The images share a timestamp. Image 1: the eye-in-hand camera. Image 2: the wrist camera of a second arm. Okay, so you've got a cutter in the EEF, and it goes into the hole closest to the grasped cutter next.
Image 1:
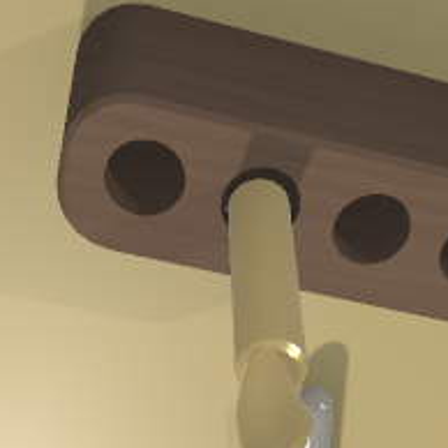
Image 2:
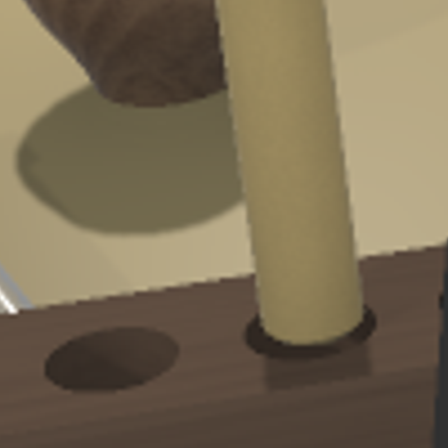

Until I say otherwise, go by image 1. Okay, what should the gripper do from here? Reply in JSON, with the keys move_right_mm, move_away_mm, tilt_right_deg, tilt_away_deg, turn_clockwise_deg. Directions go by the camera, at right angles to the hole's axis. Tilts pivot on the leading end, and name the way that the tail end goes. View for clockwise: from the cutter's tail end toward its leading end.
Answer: {"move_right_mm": 0.4, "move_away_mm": 0.2, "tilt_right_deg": 0, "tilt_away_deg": 0, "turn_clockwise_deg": 0}
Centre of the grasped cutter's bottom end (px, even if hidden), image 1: (258, 204)
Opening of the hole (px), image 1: (260, 205)
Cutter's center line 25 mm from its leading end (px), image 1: (264, 283)
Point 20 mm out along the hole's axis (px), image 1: (265, 267)
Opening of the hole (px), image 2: (310, 327)
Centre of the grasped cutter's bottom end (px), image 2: (314, 326)
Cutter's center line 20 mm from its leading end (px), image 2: (292, 164)
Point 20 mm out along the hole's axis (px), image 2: (288, 165)
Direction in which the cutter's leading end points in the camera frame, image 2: [0.06, 0.89, 0.46]
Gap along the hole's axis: 0.1 mm
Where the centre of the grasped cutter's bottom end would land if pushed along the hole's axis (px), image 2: (314, 327)
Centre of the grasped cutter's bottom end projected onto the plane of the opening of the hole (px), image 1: (258, 204)
